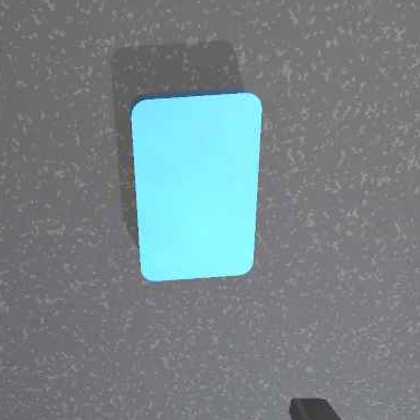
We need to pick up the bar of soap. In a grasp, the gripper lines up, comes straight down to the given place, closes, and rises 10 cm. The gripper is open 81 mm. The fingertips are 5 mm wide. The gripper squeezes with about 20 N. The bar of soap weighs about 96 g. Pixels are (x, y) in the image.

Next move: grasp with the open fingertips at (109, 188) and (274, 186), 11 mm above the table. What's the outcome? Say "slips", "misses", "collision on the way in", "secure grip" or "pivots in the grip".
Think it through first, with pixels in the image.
Way in: clear.
The fingers overlap it by 15 mm from their tips.
Width at the pads: 55 mm
Once gripped, the pads press on it head-on.
Weight: about 96 g
Center of mass: (192, 187), 1 mm horizontally from the middle of where it's gripped
The pads can hold that.
Answer: secure grip
